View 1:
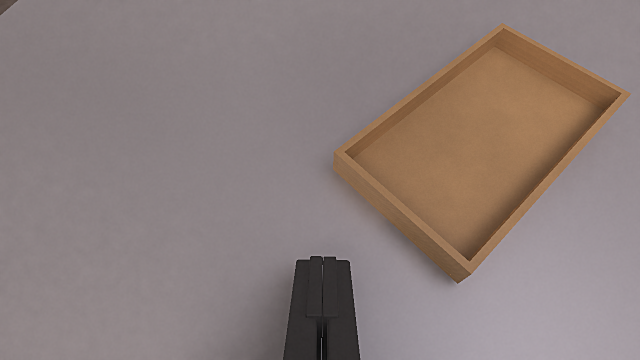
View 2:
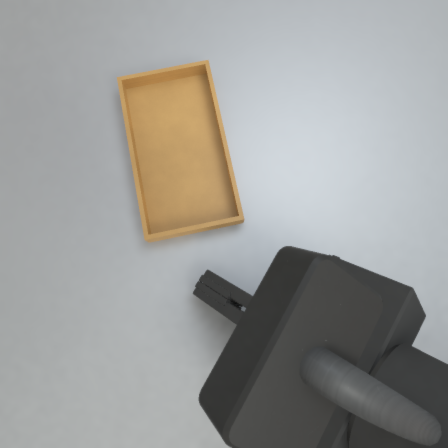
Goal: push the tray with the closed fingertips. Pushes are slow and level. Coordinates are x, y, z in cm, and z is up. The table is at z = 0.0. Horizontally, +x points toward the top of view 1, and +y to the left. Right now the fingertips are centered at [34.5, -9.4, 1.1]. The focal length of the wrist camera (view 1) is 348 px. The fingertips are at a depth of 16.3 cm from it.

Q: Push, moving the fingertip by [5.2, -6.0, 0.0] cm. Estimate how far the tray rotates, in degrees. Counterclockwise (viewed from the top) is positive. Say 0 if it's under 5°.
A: 0
